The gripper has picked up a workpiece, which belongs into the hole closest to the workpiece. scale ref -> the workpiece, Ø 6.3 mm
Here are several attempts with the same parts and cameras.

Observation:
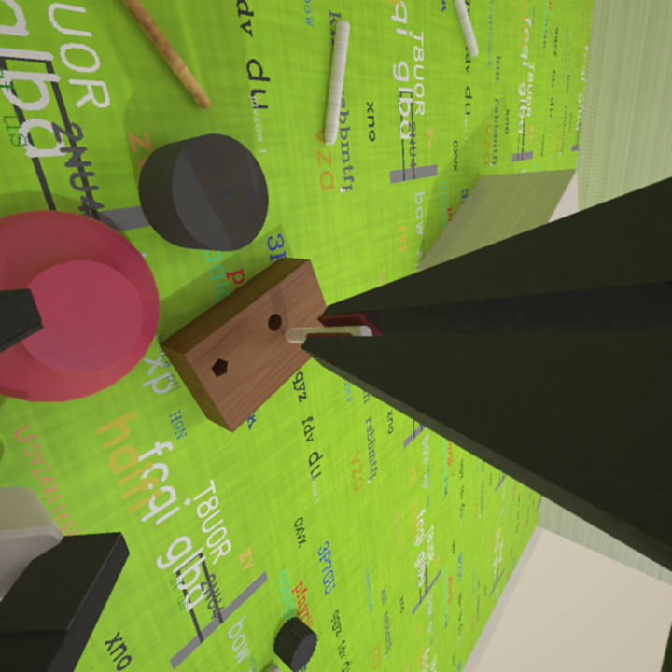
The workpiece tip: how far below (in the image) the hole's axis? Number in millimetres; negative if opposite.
4
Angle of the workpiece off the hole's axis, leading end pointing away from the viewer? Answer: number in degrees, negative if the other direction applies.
17
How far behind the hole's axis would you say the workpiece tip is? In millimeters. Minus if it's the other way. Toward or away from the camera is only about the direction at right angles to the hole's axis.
8
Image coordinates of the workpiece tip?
(288,335)

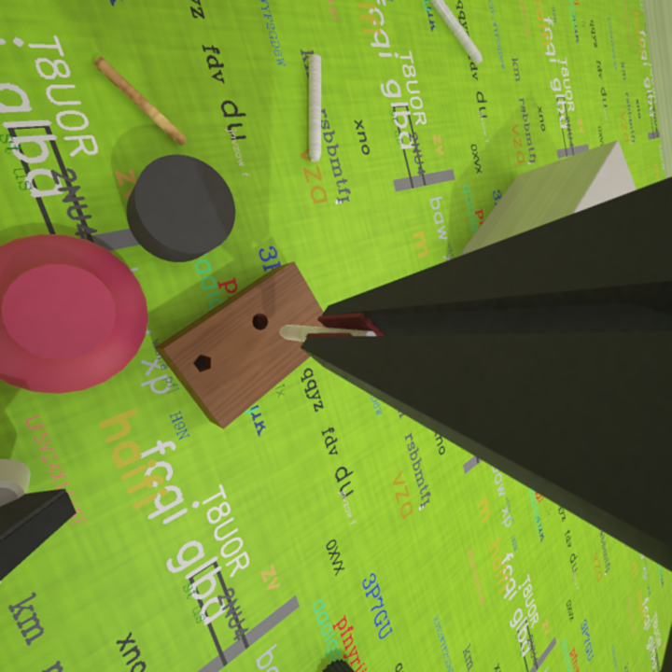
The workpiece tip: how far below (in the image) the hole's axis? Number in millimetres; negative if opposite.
5
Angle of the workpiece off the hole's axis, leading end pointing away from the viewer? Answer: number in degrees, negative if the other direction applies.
-5
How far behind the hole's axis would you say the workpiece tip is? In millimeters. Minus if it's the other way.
6
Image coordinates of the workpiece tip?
(283,331)

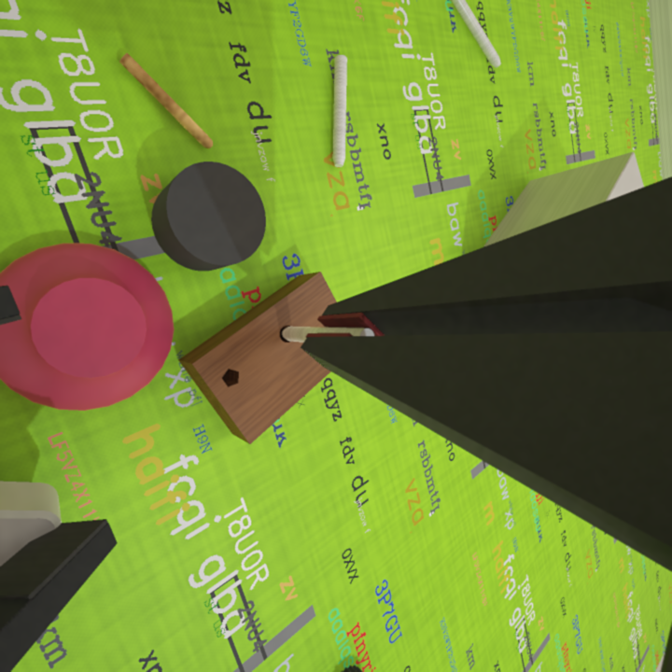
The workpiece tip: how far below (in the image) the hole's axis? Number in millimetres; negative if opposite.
0
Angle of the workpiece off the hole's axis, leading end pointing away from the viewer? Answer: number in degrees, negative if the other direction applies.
0
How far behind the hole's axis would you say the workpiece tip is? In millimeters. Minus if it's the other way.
0
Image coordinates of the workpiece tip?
(286,333)

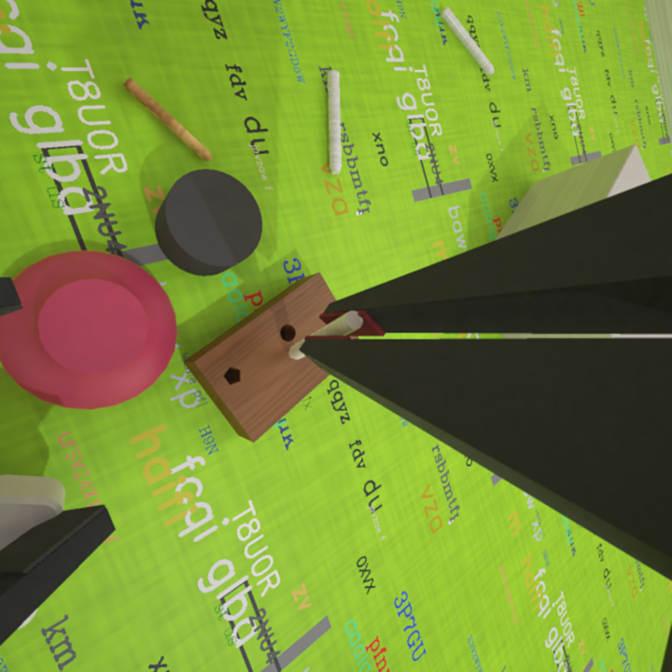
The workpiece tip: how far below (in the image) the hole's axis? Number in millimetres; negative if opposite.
9
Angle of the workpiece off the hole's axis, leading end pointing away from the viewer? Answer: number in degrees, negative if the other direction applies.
4
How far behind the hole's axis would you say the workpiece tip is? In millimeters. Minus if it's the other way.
0
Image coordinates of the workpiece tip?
(293,353)

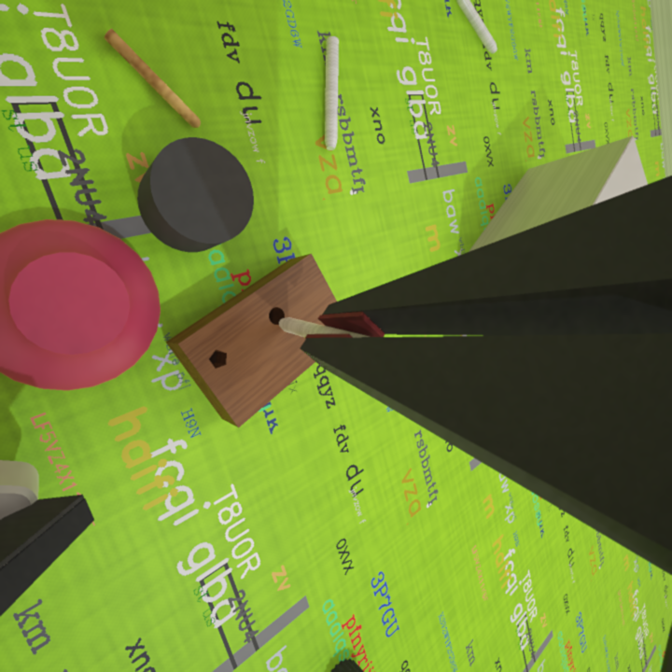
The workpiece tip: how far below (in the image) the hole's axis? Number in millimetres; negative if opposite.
3
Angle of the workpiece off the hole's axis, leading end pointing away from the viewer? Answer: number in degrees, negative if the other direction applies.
-5
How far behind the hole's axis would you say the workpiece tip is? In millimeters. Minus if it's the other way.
3
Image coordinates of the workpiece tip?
(283,323)

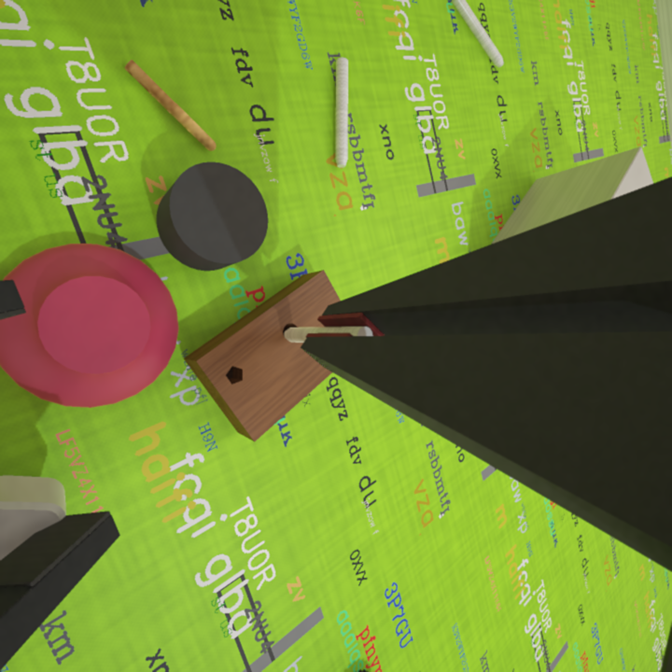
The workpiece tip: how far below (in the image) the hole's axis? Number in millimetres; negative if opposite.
1
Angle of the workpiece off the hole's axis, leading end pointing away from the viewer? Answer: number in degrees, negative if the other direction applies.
0
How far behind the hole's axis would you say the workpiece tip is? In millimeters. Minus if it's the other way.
-1
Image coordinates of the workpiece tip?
(288,334)

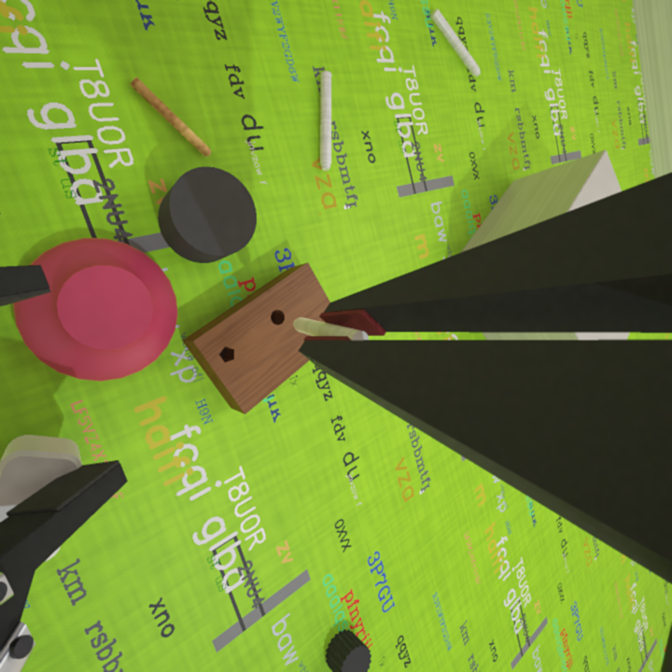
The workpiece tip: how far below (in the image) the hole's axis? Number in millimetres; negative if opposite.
3
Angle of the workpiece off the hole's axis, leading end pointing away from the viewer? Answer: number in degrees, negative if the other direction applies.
7
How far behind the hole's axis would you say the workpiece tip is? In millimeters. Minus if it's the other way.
-2
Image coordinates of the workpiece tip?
(297,323)

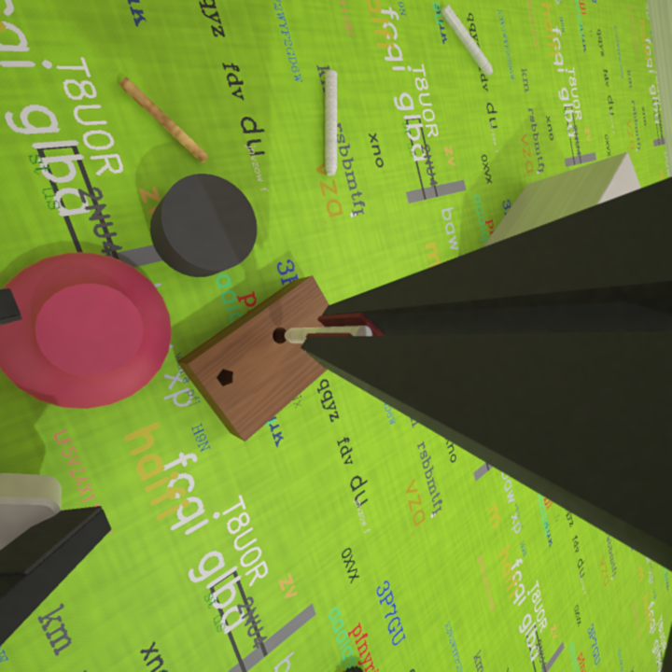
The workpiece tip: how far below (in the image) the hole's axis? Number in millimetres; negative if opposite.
0
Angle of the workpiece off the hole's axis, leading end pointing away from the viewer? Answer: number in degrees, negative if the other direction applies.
0
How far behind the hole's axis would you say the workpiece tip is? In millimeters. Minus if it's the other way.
0
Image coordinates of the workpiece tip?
(288,335)
